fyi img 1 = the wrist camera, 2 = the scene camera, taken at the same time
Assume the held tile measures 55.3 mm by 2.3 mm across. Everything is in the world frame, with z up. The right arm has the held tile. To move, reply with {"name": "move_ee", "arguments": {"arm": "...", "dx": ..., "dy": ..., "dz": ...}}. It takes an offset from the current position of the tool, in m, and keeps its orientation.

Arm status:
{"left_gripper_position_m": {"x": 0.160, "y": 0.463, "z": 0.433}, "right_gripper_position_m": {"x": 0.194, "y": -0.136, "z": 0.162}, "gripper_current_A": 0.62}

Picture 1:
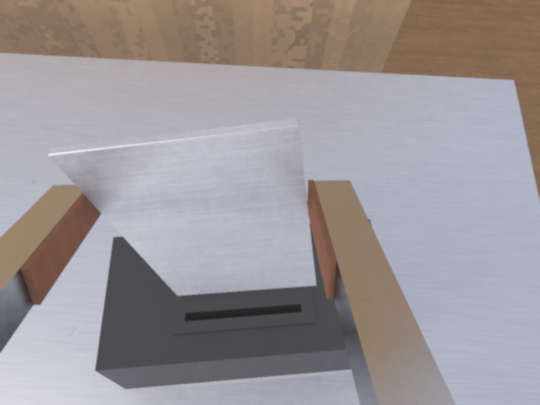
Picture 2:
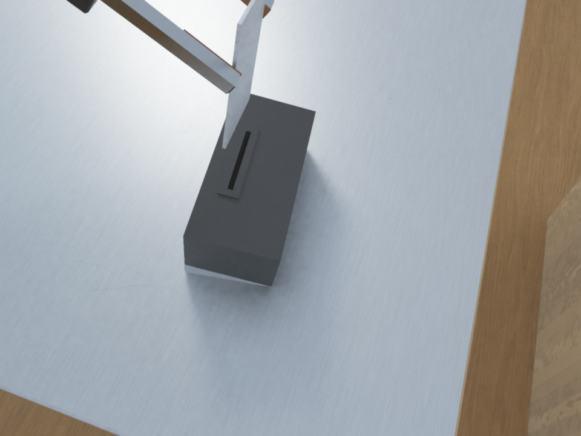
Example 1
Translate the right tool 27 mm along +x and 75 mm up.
{"name": "move_ee", "arguments": {"arm": "right", "dx": 0.027, "dy": 0.000, "dz": 0.075}}
